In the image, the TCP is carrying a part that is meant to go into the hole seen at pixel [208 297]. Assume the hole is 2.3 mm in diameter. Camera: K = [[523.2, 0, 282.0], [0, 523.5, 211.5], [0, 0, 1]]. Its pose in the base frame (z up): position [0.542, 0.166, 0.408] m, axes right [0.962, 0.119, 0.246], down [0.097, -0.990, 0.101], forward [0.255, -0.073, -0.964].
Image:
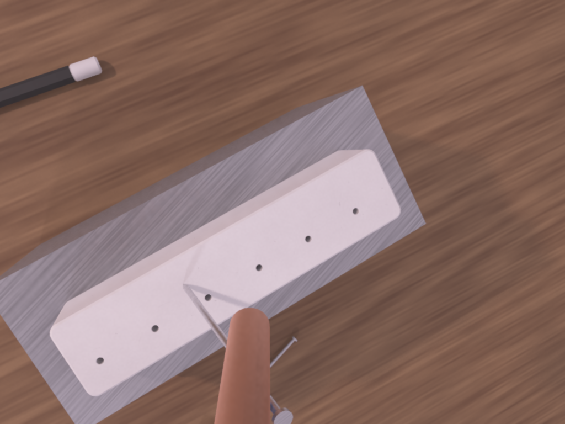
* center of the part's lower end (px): (183,283)
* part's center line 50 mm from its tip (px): (241,362)
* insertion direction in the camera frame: [-0.25, -0.10, 0.96]
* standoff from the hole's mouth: 0.2 mm
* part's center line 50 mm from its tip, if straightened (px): (197,335)
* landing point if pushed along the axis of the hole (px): (183,283)

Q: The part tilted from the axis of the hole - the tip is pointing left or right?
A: left

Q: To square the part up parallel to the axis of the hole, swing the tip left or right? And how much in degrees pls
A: right, 9°

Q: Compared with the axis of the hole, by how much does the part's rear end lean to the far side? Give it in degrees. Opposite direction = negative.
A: +13

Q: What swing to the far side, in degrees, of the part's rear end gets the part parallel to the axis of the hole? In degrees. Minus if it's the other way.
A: -13

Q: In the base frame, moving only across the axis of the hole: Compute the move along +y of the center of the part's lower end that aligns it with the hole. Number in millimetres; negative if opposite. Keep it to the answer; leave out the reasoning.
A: -4.1

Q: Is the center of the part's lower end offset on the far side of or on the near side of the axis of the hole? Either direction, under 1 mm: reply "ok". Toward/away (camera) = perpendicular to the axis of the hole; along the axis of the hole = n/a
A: near side

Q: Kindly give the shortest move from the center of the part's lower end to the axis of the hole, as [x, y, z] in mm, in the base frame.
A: [8.5, -4.1, 0.0]
